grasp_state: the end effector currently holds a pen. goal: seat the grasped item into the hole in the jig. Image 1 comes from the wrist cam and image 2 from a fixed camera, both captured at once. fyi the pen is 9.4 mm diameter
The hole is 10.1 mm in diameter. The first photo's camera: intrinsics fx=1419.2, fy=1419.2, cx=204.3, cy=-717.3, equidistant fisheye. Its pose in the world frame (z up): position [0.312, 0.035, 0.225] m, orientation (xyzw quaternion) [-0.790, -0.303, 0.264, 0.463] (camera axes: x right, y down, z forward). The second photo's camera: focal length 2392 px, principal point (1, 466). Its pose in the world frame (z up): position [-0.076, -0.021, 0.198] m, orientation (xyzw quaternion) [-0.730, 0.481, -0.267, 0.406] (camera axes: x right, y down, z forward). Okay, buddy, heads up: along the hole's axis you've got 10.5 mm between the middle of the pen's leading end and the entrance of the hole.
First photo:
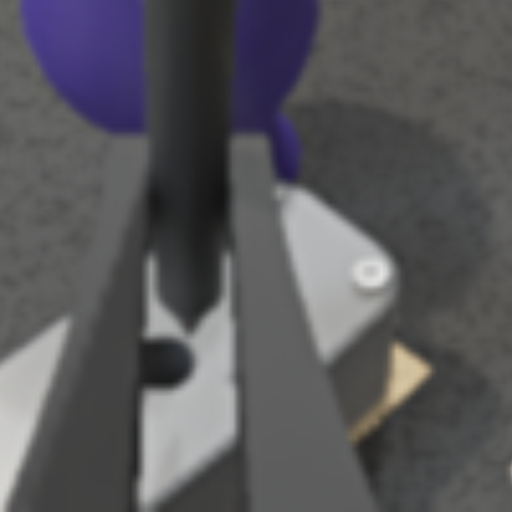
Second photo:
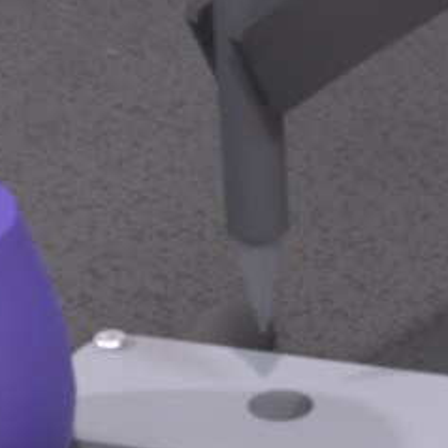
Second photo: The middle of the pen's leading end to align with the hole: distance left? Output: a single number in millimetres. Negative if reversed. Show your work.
Leading end at (263, 331), hole at (280, 405)
Gap along the axis ≈ 10.5 mm
Pushed straight in, it lands at (264, 392)
Its miss has a component of 15.8 px left
Scale that way ≈ 6.58 px/mm
Offset = 15.8 / 6.58 = 2.4 mm
Answer: -2.4
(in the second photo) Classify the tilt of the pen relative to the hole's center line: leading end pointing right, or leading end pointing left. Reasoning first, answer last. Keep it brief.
Leading end at (263, 331)
50 mm back along its center line: (245, 7)
If it were straight, that would be at (258, 15)
The difference has a component of 12.4 px left
At about 7.09 px/mm, that's 12.4 / 7.09 = 1.7 mm
Its tail end leans asin(1.7 / 50) = 2° that way, so its leading end points right
Answer: right
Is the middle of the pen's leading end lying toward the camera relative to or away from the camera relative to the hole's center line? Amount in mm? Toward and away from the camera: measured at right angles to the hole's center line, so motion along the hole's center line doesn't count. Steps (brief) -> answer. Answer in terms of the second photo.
The second photo: leading end at (263, 331), hole at (280, 405)
The first photo: leading end at (189, 335), hole at (162, 363)
Let g be the gap along the axis, d the offset away from the second photo's camera, and s the offset to the right in the second photo
s ≈ -2.4 mm
In the second photo it looks 11.3 mm out along the axis: 0.88 g + 0.48 d = 11.3
In the first photo it looks 3.2 mm out along the axis: 0.41 g - 0.63 d - 0.66 s = 3.2
Solving: g = 10.5 mm, d = 4.3 mm
Answer: away, 4.3 mm
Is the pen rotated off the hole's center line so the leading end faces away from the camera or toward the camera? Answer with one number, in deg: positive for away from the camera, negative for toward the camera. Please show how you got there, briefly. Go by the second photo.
Leading end at (263, 331)
50 mm back along its center line: (245, 7)
If it were straight, that would be at (258, 15)
The difference has a component of 10.0 px away from the camera
At about 2.41 px/mm, that's 10.0 / 2.41 = 4.1 mm
Its tail end leans asin(4.1 / 50) = 5° that way, so its leading end points toward the camera
Answer: -5
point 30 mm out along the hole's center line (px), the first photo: (138, 279)
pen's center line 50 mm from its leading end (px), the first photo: (189, 169)
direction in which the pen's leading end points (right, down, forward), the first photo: [-0.01, 0.92, 0.40]
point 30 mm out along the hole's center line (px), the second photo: (278, 225)
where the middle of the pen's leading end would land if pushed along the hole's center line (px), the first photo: (196, 362)
